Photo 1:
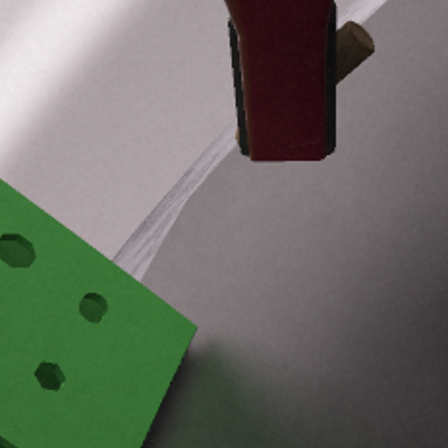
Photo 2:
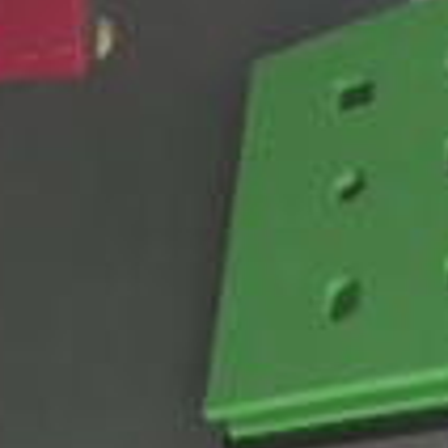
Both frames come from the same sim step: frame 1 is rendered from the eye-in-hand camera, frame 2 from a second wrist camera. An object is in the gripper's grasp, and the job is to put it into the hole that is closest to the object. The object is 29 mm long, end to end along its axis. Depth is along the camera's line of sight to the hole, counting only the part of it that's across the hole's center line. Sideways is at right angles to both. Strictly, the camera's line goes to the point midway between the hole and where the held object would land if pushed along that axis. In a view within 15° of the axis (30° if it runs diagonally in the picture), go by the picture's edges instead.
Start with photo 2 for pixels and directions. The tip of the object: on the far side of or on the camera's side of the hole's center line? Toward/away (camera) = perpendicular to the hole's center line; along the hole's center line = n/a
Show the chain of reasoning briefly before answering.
Photo 2: leading end at (95, 46), hole at (341, 297)
Photo 1: leading end at (248, 141), hole at (93, 307)
Let g be the gap along the axis, d the offset away from photo 2's camera, and s the offset to the right in photo 2
s ≈ 1.5 mm
In photo 2 it looks 44.5 mm out along the axis: 0.71 g + 0.71 d = 44.5
In photo 1 it looks 40.4 mm out along the axis: 0.69 g - 0.52 d - 0.5 s = 40.4
Solving: g = 60.9 mm, d = 1.7 mm
So: Far side
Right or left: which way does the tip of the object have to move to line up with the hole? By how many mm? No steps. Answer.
1.5 mm left
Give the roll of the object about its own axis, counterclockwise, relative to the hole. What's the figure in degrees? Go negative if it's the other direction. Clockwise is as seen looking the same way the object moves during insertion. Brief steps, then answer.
Across its leading end, its midline runs from (78, 58) to (112, 33)
Matched to the hole, that would run from (78, 54) to (112, 37)
So it's rolled about 15° counterclockwise
So: 15
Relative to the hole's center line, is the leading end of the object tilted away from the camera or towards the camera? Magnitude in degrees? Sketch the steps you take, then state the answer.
If it were straight, the object would be seen about 65° from end-on
It's seen about 65° from end-on
Its tail end leans 65 - 65 = 0°
So: 0°
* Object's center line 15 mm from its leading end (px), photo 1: (303, 88)
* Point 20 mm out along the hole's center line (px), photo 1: (135, 258)
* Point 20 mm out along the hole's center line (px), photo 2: (275, 230)
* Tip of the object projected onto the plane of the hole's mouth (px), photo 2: (342, 284)
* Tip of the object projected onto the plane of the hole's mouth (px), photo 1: (89, 314)
